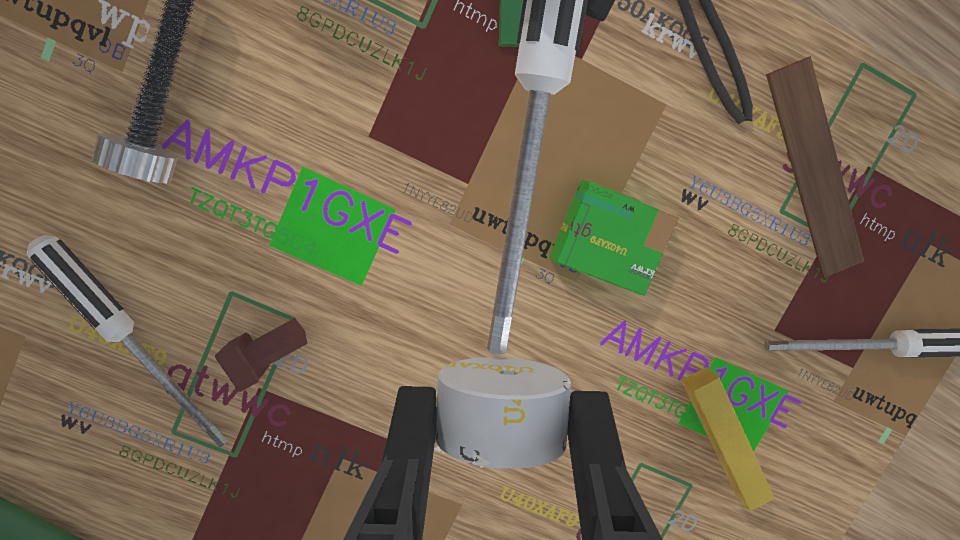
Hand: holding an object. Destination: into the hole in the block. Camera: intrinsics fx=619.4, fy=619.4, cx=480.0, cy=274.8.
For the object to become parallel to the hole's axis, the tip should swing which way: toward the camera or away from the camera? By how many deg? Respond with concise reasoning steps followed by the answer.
If it were straight, the object would be seen about 75° from end-on
It's seen about 71° from end-on
Its back end leans 75 - 71 = 4° toward the camera, so its tip points away from the camera
=> toward, 4°
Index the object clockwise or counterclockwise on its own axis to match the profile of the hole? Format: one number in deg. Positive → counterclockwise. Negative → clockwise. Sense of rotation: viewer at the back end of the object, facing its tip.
+11
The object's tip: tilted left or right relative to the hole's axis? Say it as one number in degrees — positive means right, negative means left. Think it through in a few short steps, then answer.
Tip at (496,351)
50 mm back along its center line: (529,154)
If it were straight, that would be at (506,152)
The difference has a component of 23.0 px right
At about 4.15 px/mm, that's 23.0 / 4.15 = 5.5 mm
Its back end leans asin(5.5 / 50) = 6° that way, so its tip points left
=> -6
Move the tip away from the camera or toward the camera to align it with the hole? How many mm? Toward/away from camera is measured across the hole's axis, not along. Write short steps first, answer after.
Tip at (496,351), hole at (508,371)
Gap along the axis ≈ 1.9 mm
Pushed straight in, it lands at (495,358)
Its miss has a component of 11.6 px away from the camera
Scale that way ≈ 1.12 px/mm
Offset = 11.6 / 1.12 = 10.4 mm
=> toward, 10.4 mm
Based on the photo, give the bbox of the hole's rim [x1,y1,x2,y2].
[498, 368, 518, 374]
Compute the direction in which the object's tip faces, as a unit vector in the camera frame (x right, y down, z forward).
[-0.15, 0.96, 0.22]
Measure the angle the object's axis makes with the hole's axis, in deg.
8°
